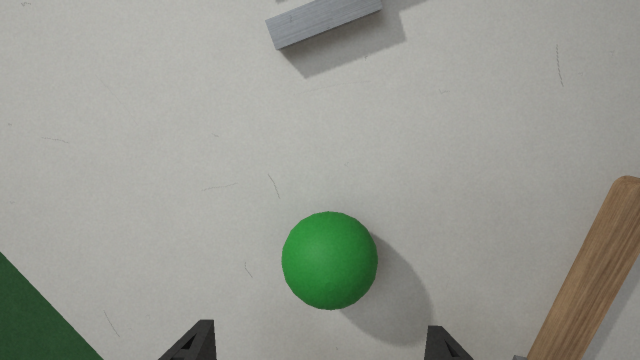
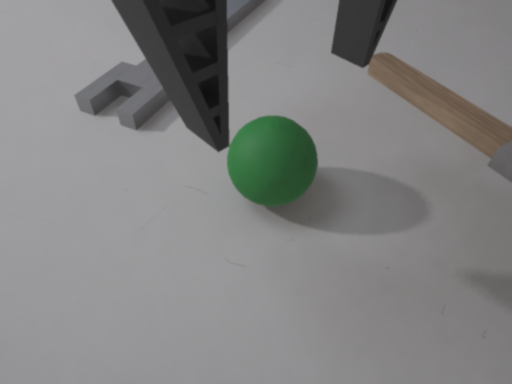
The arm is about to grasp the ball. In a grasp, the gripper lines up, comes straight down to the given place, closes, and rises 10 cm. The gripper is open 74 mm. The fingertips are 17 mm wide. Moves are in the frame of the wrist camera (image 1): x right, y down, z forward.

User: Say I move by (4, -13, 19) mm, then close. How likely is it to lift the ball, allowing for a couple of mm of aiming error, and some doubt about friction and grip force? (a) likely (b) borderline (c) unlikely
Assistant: c
